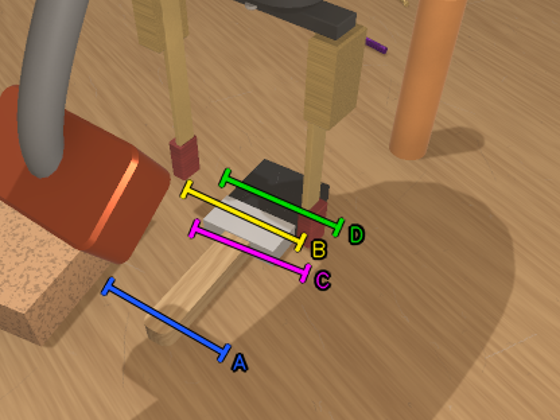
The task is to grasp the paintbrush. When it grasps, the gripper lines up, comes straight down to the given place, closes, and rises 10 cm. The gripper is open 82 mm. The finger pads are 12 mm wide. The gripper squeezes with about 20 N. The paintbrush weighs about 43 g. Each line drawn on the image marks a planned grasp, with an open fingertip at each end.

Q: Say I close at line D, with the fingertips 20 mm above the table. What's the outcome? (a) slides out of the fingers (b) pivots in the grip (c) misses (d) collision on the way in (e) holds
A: c
